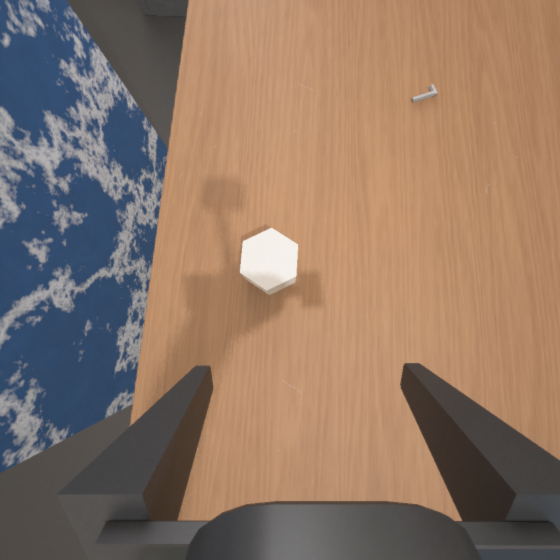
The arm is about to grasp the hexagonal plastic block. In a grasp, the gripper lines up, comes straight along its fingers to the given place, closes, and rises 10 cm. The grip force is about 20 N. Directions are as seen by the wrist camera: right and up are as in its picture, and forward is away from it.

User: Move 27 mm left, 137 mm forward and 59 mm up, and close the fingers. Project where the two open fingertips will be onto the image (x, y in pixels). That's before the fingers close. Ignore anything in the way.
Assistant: (220, 273) and (316, 271)

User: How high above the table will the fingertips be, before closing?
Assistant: 46 mm

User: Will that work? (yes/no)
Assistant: no
